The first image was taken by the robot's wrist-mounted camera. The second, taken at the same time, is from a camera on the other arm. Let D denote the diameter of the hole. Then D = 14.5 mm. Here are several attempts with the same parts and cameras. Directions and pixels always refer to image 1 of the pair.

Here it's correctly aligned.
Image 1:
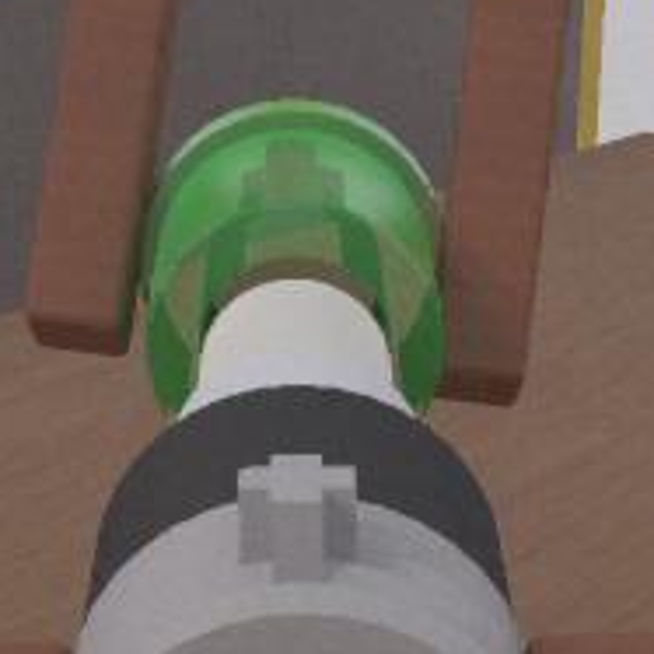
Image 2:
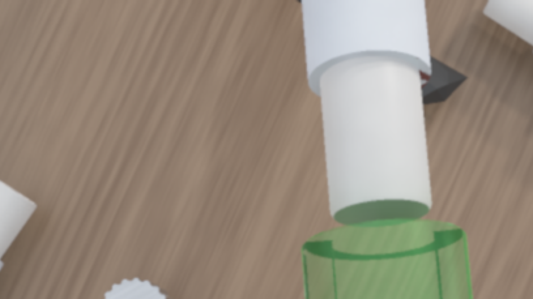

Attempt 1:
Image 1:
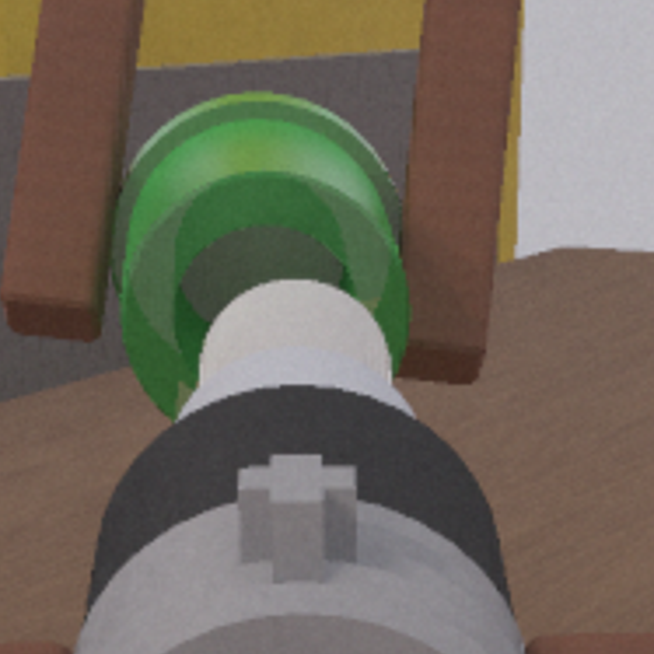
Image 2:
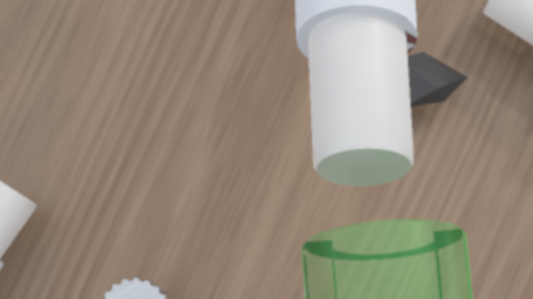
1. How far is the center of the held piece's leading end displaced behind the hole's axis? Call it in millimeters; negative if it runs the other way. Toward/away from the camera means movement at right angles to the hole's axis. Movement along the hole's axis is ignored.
1.0

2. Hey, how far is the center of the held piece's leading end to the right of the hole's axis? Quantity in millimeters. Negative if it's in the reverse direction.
1.7

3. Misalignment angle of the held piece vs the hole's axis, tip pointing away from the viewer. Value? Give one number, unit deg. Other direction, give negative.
-3

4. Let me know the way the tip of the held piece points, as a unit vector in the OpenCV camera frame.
[-0.02, -0.49, 0.87]
